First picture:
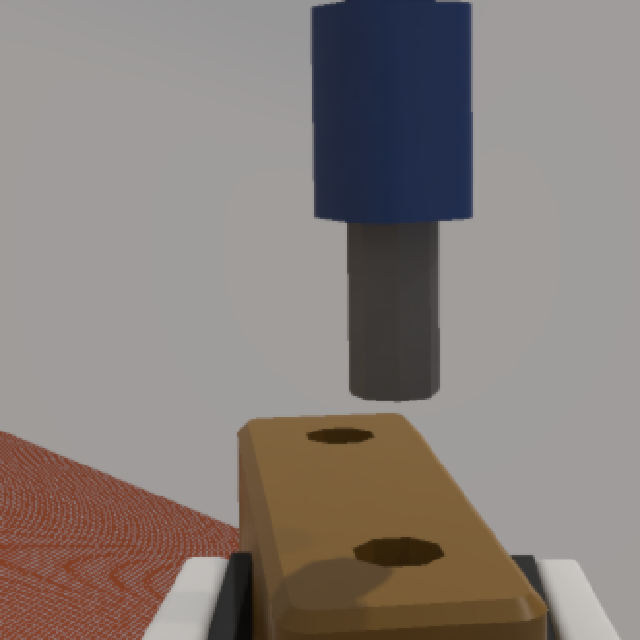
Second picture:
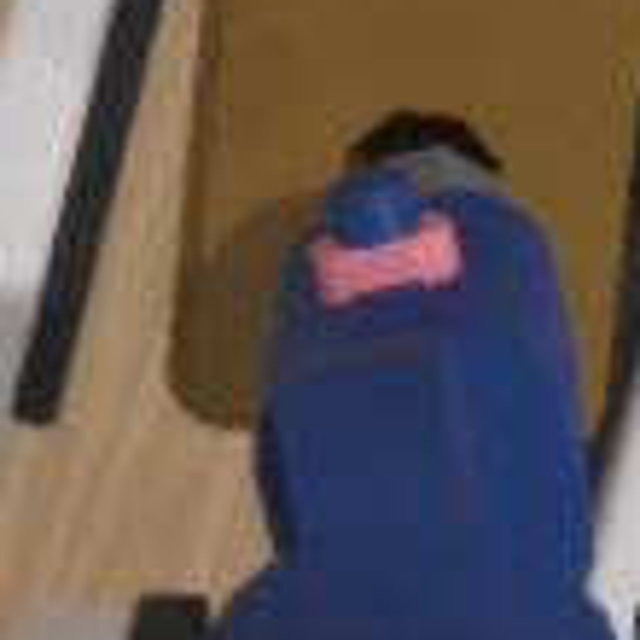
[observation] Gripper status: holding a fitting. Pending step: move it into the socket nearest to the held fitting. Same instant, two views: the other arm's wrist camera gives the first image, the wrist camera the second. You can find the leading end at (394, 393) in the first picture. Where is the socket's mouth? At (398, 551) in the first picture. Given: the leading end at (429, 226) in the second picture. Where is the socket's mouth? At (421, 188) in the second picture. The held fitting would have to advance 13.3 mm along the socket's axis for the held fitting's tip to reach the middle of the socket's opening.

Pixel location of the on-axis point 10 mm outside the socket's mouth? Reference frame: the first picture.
(398, 438)

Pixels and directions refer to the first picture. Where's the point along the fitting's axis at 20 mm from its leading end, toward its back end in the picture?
(392, 162)

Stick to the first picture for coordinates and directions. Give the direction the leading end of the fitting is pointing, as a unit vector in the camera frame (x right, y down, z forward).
[0.01, 1.00, 0.10]

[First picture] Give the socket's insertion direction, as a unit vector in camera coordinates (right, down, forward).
[0.00, 0.99, 0.11]

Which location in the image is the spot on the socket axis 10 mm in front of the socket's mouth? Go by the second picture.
(420, 256)

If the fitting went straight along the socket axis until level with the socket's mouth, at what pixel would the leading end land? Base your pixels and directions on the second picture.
(429, 137)

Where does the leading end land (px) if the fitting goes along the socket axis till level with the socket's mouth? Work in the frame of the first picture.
(395, 542)

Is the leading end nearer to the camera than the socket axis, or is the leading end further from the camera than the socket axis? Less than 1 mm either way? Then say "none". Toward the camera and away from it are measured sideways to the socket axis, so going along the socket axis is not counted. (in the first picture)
further

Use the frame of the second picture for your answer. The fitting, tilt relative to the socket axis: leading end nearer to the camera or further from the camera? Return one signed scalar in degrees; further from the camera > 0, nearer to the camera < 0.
1
